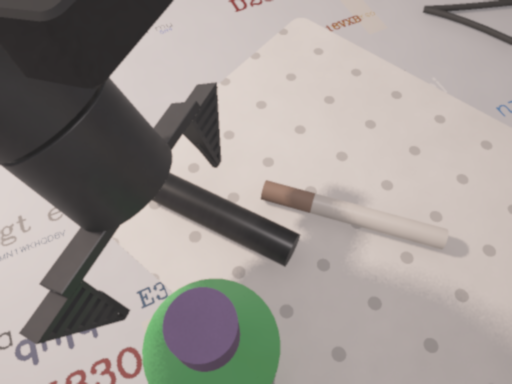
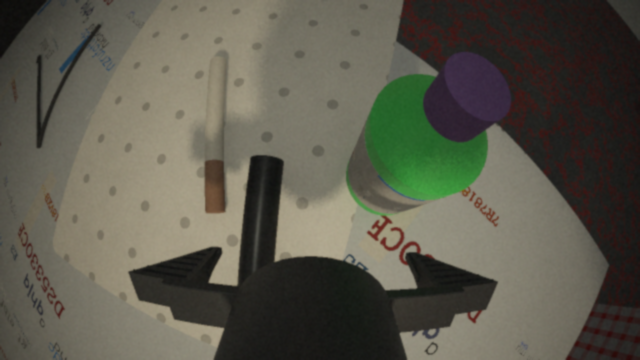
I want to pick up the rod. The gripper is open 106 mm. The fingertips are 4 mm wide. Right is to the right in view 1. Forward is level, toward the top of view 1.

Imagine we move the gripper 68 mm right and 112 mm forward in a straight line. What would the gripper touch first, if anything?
Nothing
